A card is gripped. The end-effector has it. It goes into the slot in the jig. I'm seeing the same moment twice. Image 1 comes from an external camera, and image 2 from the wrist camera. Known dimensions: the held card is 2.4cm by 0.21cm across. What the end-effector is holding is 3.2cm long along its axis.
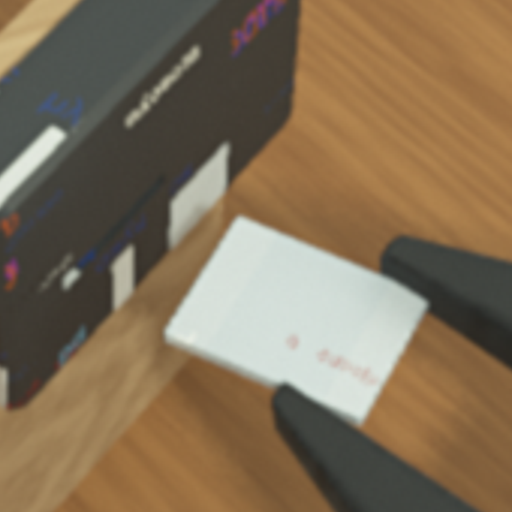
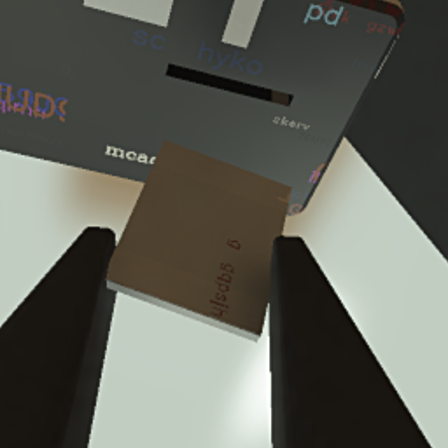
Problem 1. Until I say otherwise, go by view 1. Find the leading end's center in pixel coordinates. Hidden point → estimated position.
(201, 277)
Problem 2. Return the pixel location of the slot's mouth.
(115, 230)
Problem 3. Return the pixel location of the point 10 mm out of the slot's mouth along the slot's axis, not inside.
(167, 262)
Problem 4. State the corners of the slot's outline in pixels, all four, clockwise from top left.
(164, 172), (164, 183), (65, 288), (64, 278)
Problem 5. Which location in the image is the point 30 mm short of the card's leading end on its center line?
(383, 355)
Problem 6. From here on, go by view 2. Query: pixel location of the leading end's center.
(226, 166)
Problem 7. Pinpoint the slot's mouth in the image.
(230, 85)
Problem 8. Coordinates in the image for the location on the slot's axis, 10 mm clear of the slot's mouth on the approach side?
(227, 118)
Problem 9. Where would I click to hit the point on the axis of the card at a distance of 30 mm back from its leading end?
(184, 299)
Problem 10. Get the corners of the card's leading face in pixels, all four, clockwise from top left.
(164, 138), (292, 186), (288, 194), (162, 147)
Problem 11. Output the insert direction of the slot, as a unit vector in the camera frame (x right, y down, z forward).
[0.06, -0.69, 0.72]
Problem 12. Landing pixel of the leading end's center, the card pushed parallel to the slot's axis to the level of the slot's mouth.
(230, 106)
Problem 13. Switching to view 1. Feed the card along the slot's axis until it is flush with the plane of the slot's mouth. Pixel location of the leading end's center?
(108, 218)
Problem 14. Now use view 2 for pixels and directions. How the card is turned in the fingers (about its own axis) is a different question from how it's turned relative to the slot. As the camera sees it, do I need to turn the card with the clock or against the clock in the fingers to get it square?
against
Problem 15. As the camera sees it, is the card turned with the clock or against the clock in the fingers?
with
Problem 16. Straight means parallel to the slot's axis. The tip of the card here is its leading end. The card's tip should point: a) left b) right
a
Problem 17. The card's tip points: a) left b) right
b
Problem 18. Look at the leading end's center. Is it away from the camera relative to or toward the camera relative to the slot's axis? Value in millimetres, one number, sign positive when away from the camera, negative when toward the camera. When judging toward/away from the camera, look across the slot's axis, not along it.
5.0
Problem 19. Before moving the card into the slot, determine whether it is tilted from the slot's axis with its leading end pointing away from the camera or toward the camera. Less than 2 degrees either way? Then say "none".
none
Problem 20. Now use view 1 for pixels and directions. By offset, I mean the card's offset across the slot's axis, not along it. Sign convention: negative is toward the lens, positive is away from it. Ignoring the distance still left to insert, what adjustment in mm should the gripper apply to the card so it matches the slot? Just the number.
5.0
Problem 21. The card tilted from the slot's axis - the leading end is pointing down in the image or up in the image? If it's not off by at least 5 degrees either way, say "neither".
down
